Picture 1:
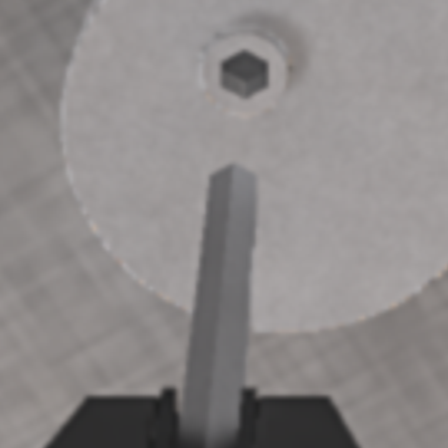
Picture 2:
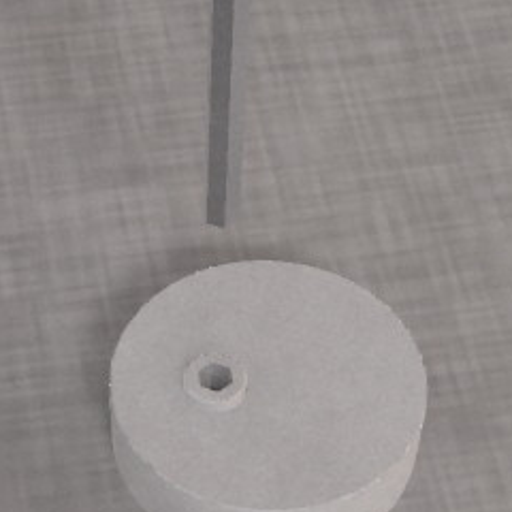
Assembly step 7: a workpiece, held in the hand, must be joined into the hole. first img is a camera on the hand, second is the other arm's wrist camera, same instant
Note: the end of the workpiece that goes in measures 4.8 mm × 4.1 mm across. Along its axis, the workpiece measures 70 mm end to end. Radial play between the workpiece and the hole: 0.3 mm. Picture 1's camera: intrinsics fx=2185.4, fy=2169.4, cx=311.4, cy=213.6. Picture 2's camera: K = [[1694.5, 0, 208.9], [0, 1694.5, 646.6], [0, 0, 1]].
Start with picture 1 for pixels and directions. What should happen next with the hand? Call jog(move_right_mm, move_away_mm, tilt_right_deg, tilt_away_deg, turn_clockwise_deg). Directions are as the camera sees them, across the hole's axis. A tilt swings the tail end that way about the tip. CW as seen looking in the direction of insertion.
jog(0.0, 0.1, 0, 0, 0)
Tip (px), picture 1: (234, 186)
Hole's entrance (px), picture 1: (244, 74)
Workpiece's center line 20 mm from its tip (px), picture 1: (225, 276)
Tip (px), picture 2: (221, 216)
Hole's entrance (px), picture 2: (215, 377)
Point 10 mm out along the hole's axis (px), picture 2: (217, 331)
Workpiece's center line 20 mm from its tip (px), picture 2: (226, 92)
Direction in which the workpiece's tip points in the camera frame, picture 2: [-0.02, 0.49, 0.87]
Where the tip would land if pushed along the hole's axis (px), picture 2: (214, 376)
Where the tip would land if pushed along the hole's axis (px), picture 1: (244, 73)
